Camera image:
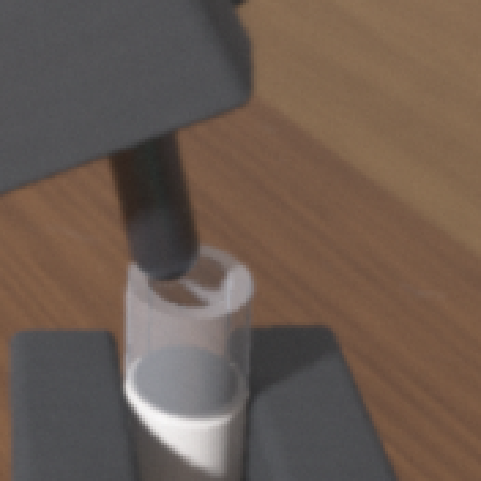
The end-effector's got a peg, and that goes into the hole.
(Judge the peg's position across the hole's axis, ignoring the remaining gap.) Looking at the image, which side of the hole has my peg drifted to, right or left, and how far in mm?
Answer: Left, 1.5 mm

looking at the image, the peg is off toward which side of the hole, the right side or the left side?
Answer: the left side

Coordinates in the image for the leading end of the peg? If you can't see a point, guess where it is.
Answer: (170, 273)

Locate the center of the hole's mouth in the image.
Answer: (190, 279)

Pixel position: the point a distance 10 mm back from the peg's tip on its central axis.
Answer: (145, 158)

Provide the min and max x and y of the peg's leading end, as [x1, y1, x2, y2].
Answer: [154, 263, 186, 283]

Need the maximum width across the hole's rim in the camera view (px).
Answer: 81 px

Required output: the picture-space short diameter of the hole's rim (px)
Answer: 49 px

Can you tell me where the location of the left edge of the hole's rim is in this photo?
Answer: (149, 276)

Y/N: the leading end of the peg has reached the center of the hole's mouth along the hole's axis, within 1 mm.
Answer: yes

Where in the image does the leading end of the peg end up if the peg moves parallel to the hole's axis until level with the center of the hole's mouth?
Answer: (170, 276)
